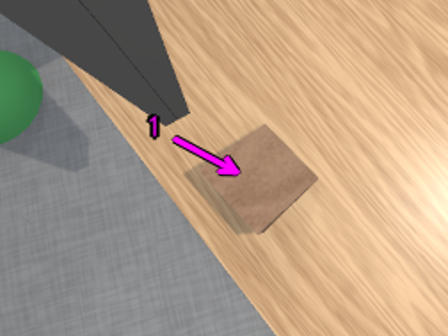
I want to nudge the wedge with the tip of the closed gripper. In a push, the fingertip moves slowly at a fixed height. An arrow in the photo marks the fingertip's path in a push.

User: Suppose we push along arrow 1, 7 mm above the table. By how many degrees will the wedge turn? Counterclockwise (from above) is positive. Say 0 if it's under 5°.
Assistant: 0
